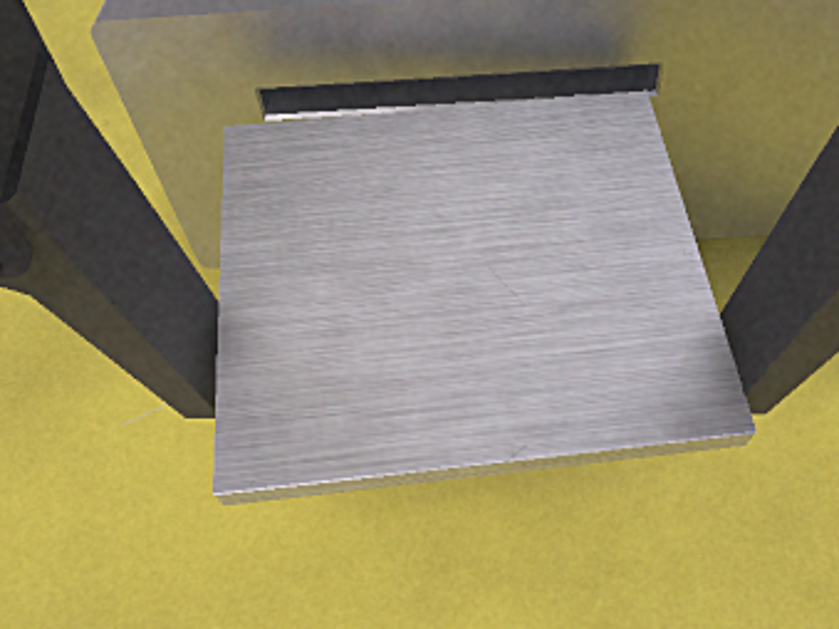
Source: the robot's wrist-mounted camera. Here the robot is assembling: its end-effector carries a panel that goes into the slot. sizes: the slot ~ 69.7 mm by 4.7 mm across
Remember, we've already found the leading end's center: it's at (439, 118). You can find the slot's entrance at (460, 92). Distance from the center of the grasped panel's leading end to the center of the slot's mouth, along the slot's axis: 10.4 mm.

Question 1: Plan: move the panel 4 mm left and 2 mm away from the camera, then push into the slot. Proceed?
No. That move goes the wrong way. Tilt the panel's back end 4.6 degrees left and 9.0 degrees towards the camera, pivoting on its leading end. Move the panel 4 mm right and 2 mm away from the camera. Then guide it straight in.
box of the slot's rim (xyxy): [258, 66, 660, 117]
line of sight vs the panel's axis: 40.4 degrees
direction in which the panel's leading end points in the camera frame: [-0.13, -0.90, 0.42]
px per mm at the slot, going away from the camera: 5.5
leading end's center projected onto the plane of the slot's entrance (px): (438, 83)
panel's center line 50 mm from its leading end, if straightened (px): (445, 343)
